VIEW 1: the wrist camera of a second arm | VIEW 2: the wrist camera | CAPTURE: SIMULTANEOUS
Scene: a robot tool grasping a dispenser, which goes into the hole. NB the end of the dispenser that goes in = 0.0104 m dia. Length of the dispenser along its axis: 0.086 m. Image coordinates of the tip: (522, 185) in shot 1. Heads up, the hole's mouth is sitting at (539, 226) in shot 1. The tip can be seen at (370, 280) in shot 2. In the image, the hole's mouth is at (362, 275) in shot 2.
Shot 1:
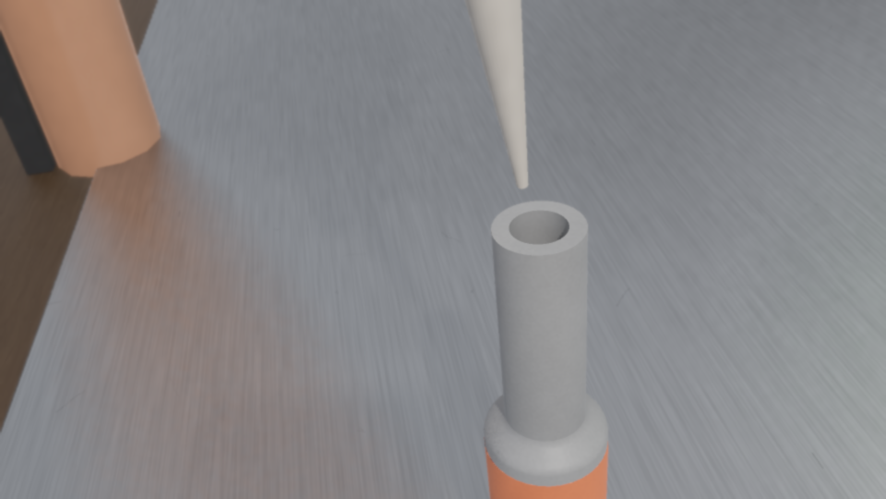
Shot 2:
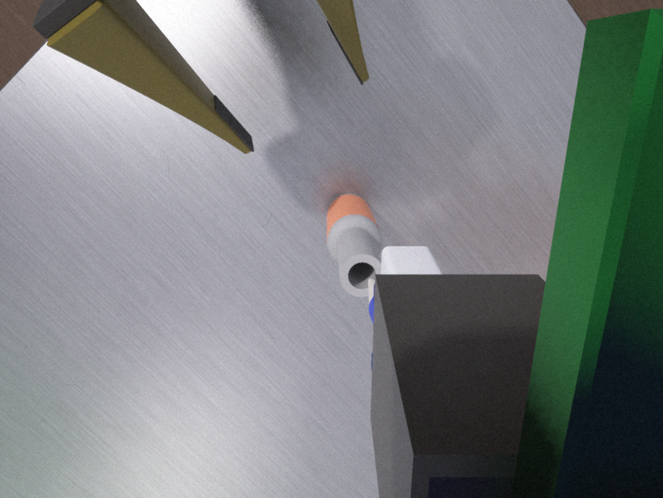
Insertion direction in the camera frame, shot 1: [0.10, 0.81, 0.58]
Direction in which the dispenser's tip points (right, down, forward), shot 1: [0.19, 0.71, 0.67]
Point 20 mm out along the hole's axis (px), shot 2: (365, 292)
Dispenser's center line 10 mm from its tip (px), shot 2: (373, 285)
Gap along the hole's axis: 9 mm
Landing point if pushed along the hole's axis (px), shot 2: (368, 273)
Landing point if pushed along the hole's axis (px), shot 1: (524, 225)
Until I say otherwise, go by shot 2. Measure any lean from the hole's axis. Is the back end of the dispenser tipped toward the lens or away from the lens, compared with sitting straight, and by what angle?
Toward the lens, 8.8°
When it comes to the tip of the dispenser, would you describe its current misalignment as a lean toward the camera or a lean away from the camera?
Away
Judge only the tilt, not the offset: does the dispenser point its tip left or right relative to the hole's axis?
Left
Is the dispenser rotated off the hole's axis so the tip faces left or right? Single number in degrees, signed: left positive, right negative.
3.0
